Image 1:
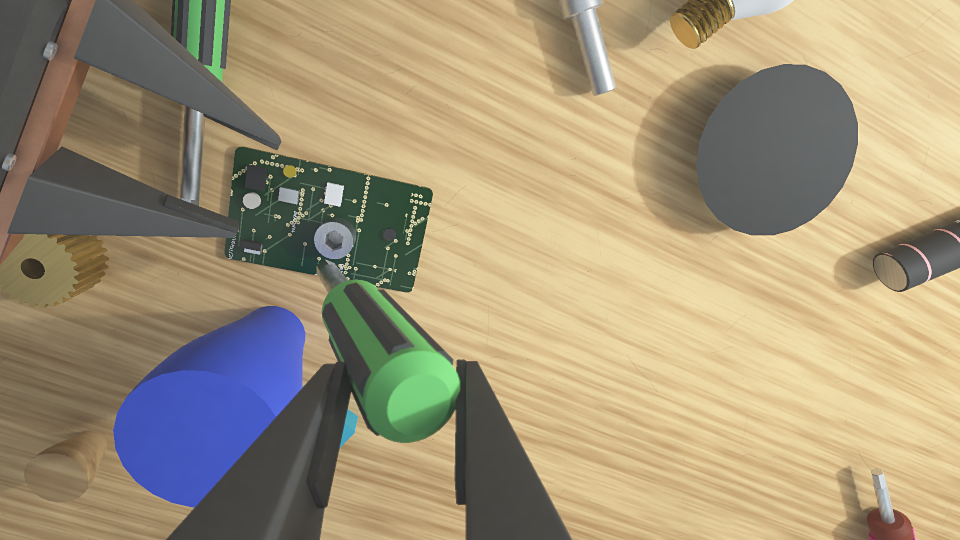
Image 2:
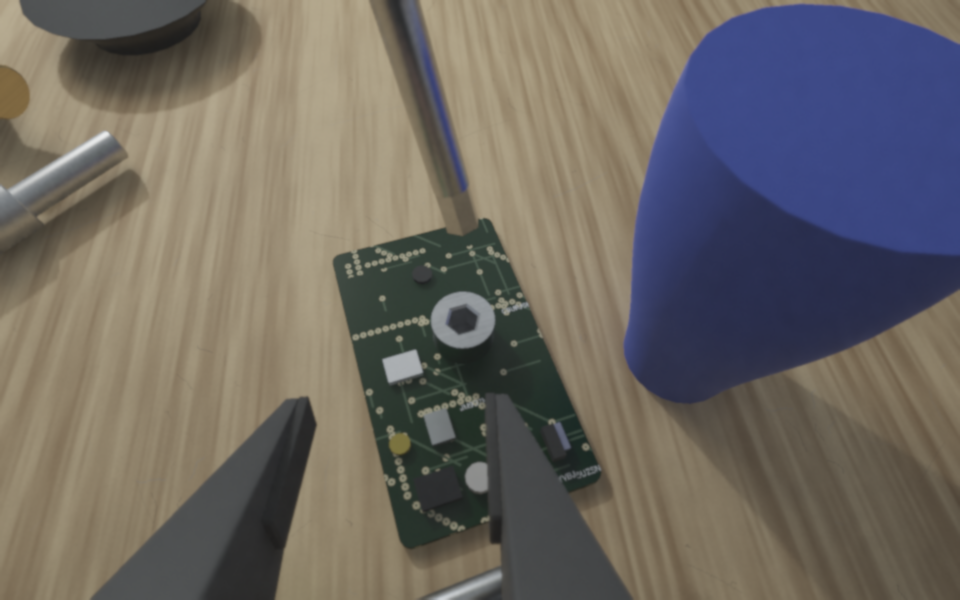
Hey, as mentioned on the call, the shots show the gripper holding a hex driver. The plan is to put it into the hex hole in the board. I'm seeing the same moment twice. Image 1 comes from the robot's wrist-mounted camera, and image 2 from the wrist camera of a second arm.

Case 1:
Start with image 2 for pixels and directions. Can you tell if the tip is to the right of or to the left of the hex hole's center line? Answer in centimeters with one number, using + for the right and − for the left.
+0.05
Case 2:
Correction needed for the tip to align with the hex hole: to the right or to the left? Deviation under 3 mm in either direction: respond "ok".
ok
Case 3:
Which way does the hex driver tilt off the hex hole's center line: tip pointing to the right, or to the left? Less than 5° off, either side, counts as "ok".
Right
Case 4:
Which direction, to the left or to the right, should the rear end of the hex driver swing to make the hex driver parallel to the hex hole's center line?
Right
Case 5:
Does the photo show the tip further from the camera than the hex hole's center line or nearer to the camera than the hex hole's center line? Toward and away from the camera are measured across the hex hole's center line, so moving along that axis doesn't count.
Further
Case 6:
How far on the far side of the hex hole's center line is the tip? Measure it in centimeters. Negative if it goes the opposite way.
+0.35
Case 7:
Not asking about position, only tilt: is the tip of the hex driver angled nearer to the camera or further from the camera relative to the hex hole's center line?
Nearer
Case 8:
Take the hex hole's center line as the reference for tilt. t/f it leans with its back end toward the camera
false
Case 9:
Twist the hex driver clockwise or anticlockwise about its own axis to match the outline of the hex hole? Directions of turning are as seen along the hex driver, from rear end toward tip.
Clockwise
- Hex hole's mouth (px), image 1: (333, 240)
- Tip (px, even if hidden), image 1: (325, 268)
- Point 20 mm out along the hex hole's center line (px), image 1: (324, 253)
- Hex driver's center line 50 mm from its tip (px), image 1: (350, 304)
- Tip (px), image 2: (463, 226)
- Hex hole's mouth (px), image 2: (463, 319)
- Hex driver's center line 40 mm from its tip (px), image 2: (402, 25)
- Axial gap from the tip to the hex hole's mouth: 3.38 cm
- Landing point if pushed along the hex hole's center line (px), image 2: (464, 307)
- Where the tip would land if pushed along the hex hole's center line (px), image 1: (340, 245)
